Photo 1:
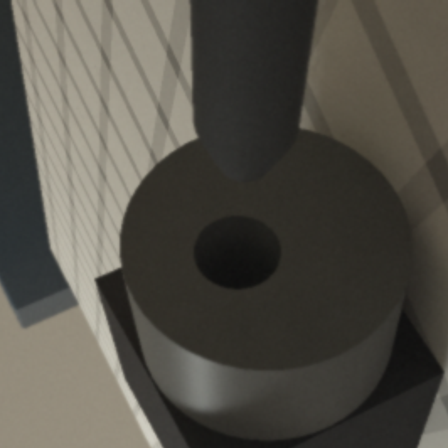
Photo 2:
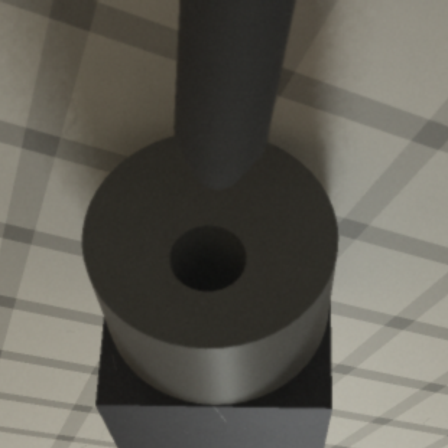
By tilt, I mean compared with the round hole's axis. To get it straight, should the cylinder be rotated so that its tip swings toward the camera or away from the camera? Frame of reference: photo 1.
Toward the camera
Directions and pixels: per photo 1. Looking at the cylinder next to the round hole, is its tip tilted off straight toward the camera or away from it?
Its tip is tilted off away from the camera.
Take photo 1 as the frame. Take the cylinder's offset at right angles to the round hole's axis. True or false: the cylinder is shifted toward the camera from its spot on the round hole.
True
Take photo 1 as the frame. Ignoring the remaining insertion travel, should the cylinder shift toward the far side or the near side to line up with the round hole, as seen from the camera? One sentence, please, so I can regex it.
It should shift toward the far side.
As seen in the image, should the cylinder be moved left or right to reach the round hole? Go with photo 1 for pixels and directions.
Left
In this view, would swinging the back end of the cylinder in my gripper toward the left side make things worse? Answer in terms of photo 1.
No
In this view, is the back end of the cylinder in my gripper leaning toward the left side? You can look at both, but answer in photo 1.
No
